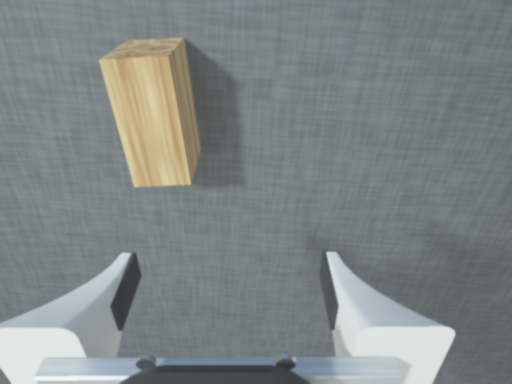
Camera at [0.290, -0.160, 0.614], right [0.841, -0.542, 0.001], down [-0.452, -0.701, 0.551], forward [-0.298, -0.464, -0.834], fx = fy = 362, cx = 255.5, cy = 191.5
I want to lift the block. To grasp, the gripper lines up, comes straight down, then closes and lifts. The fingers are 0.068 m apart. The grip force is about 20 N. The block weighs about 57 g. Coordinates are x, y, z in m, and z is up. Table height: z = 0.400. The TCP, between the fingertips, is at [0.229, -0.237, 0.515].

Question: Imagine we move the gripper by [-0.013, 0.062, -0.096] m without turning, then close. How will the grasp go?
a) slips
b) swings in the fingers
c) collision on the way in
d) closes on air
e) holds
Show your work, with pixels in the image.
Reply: Open fingertips: [87, 71] and [216, 71]
Their height above the table: 0.019 m
Way in: clear.
The fingers overlap it by 0.024 m from their tips.
Width at the pads: 0.031 m
Once gripped, the pads press on it head-on.
Weight: about 57 g
Center of mass: [159, 112], 0.022 m horizontally from the middle of where it's gripped
The pads can hold that.
Answer: e

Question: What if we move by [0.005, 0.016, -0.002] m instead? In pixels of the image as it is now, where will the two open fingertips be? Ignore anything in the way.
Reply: [120, 225] and [312, 224]

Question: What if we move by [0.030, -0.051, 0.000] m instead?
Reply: [277, 310] and [441, 310]
